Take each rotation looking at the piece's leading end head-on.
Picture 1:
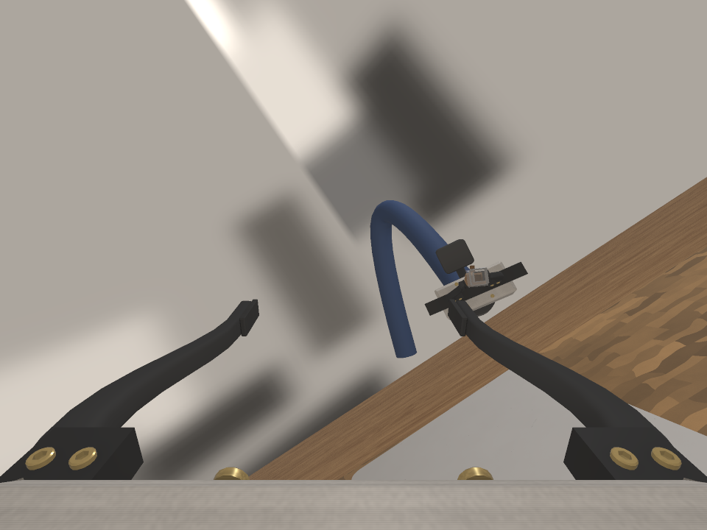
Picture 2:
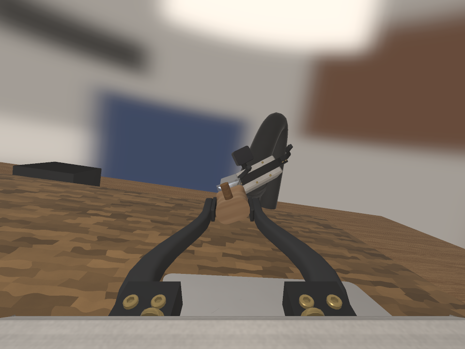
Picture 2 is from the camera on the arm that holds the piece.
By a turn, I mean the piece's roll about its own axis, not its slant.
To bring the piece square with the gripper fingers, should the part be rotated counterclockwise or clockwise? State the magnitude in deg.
Counterclockwise, 19°
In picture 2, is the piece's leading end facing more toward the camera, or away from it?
Away
